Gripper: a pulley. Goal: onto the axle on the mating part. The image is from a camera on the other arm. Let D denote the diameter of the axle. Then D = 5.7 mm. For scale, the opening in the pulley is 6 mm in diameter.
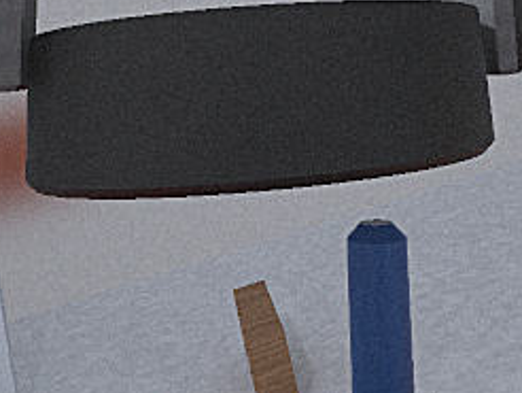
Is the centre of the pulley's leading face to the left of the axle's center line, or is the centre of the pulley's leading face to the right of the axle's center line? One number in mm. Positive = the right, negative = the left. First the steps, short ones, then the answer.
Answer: Leading end at (267, 163), axle at (375, 222)
Gap along the axis ≈ 5.7 mm
Pushed straight on, it lands at (268, 227)
Its miss has a component of 108.0 px to the left
Scale that way ≈ 10.69 px/mm
Offset = 108.0 / 10.69 = 10.1 mm
Final answer: -10.1
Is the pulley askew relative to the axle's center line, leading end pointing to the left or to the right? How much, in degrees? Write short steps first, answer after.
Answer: Leading end at (267, 163)
10 mm back along its center line: (261, 55)
If it were straight, that would be at (265, 55)
The difference has a component of 4.9 px to the left
At about 10.24 px/mm, that's 4.9 / 10.24 = 0.5 mm
Its tail end leans asin(0.5 / 10) = 3° that way, so its leading end points to the right
Final answer: 3 deg right
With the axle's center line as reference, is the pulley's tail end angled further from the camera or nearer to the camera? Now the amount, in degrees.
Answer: 1 deg further
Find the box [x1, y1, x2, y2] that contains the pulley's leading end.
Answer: [27, 139, 495, 201]
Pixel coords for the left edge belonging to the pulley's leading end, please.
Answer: (41, 181)
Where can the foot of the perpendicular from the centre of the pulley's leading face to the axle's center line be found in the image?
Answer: (373, 159)
